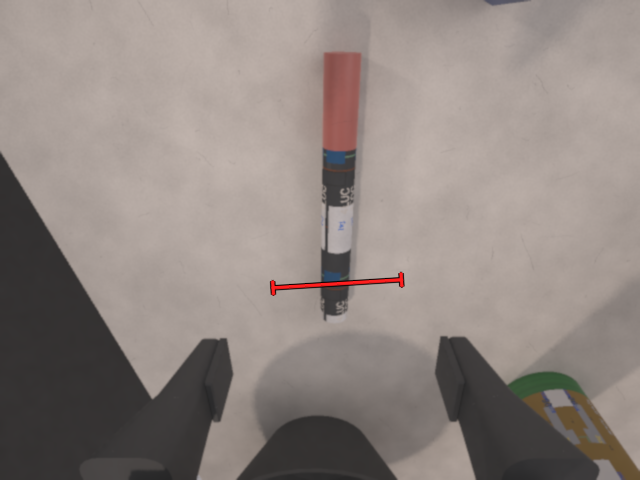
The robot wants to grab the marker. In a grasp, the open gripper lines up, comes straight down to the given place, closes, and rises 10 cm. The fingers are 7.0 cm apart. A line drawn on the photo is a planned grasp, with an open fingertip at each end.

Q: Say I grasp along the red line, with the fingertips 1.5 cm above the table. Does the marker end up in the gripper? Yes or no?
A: No
